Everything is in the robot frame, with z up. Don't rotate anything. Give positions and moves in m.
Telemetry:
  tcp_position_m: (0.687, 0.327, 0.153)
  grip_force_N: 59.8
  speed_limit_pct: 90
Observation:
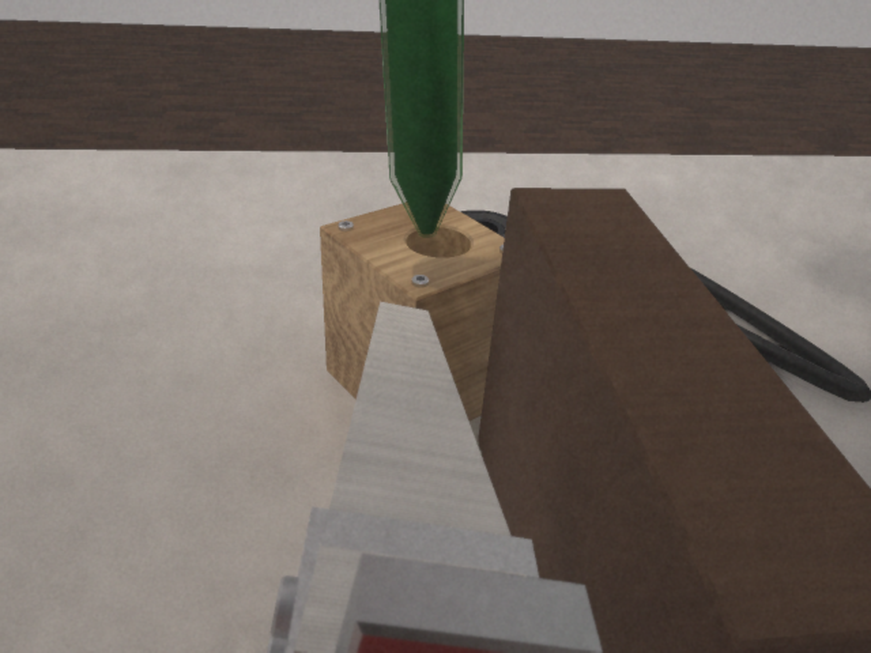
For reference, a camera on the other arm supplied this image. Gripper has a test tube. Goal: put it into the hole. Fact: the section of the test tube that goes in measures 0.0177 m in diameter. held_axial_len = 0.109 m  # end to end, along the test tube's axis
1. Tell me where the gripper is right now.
(0.687, 0.327, 0.153)

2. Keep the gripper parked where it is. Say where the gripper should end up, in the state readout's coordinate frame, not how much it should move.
(0.687, 0.327, 0.153)
